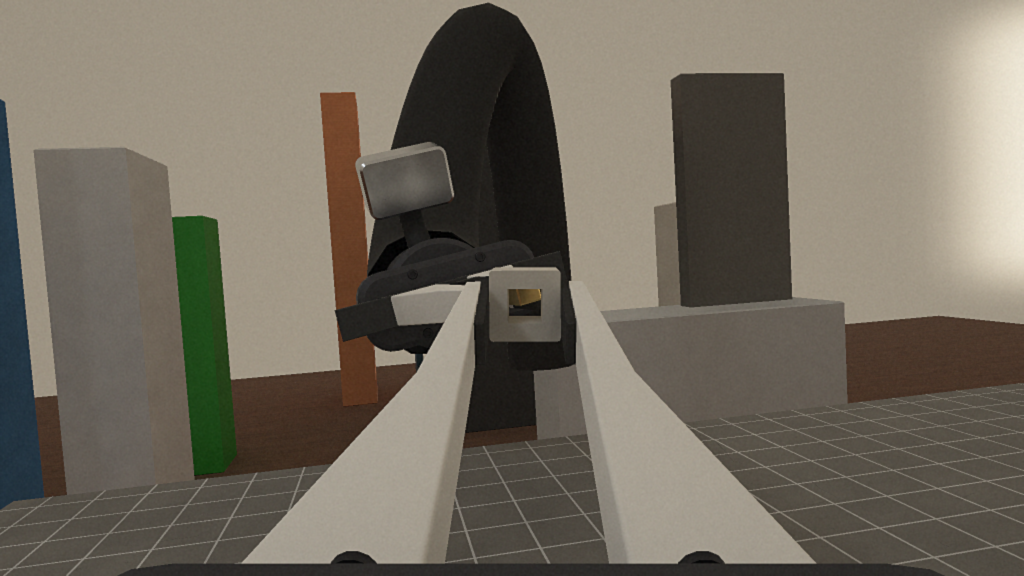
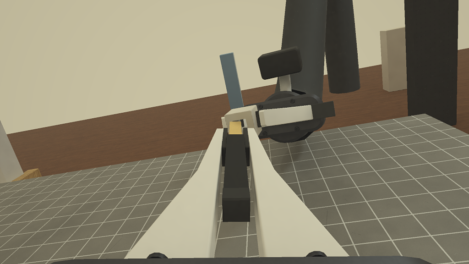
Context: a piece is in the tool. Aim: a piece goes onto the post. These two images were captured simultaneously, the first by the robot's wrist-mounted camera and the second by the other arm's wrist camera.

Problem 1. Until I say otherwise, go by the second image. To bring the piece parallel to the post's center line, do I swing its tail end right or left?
left
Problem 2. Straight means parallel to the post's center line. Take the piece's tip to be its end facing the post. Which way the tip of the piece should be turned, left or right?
It should be turned to the right.
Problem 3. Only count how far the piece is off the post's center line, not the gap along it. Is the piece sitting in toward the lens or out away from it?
out
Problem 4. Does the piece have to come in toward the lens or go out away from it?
in
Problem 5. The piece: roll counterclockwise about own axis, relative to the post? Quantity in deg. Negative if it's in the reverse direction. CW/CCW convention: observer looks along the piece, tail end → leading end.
-13.7
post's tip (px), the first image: [528, 291]
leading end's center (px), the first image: [524, 300]
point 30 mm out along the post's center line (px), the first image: [562, 291]
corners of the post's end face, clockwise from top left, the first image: [516, 283], [535, 278], [540, 298], [521, 303]
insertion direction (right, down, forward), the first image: [-0.26, 0.00, 0.97]
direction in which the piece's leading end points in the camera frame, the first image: [0.02, -0.08, 1.00]
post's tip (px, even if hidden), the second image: [235, 126]
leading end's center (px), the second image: [240, 126]
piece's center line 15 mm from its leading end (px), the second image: [246, 120]
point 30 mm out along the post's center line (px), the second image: [235, 113]
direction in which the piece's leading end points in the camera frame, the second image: [-0.28, 0.31, -0.91]
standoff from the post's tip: 5.5 mm
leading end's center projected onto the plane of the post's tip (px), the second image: [240, 129]
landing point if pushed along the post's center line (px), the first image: [519, 299]
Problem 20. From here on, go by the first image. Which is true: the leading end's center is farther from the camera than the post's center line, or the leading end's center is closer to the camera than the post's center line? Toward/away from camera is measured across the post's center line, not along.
closer
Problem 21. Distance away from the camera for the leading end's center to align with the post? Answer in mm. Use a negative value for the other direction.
2.7
